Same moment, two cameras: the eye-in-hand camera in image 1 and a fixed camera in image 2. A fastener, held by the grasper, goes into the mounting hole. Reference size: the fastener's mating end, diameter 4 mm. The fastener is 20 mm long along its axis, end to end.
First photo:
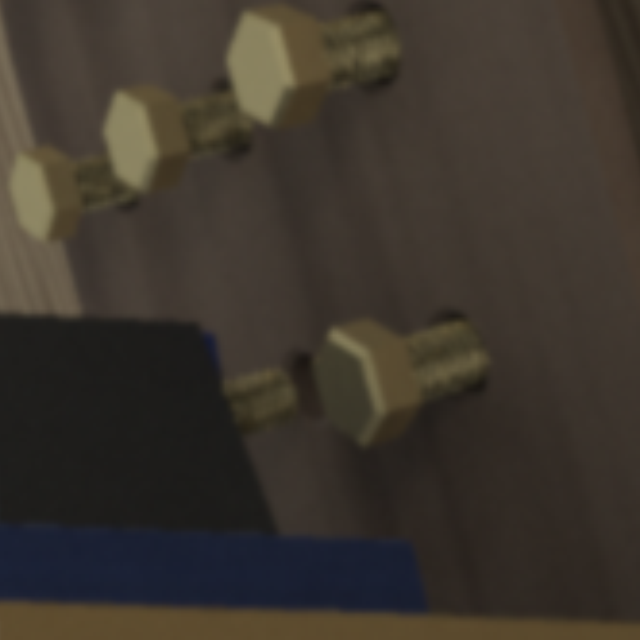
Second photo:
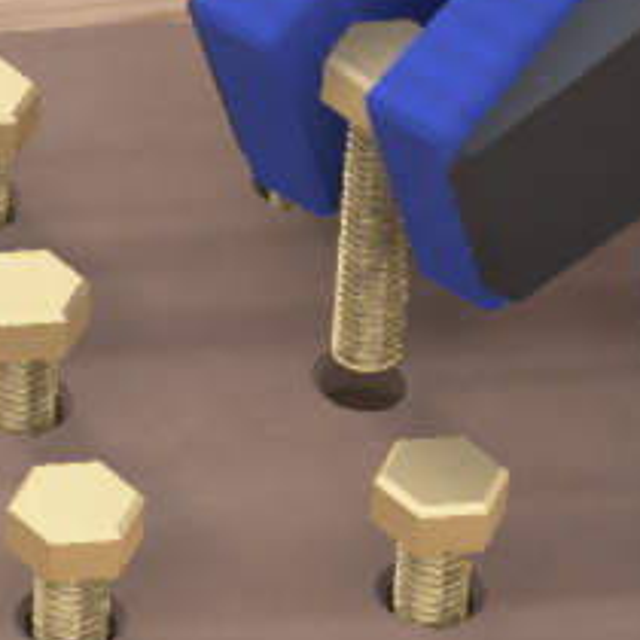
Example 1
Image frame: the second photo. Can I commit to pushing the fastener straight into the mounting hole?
Yes. It's lined up and straight, so push it straight in.

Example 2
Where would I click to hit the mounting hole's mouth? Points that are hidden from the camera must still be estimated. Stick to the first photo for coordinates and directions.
(304, 389)

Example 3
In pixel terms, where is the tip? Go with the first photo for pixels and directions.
(282, 396)

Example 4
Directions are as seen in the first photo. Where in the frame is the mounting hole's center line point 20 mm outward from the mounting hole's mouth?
(47, 465)

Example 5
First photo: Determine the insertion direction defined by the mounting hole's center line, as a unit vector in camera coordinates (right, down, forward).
[0.90, -0.25, 0.37]

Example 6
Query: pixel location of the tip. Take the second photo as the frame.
(366, 351)

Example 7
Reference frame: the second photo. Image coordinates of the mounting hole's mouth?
(364, 377)

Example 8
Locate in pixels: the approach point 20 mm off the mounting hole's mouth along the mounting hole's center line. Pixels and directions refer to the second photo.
(388, 83)

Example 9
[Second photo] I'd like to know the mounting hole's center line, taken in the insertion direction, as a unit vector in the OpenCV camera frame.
[-0.04, 0.82, 0.57]

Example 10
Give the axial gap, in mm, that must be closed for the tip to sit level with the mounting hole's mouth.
2 mm

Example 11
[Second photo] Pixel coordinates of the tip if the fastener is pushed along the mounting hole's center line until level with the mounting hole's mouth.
(364, 377)

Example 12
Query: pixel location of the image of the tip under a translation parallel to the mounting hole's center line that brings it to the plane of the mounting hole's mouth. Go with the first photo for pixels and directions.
(304, 389)
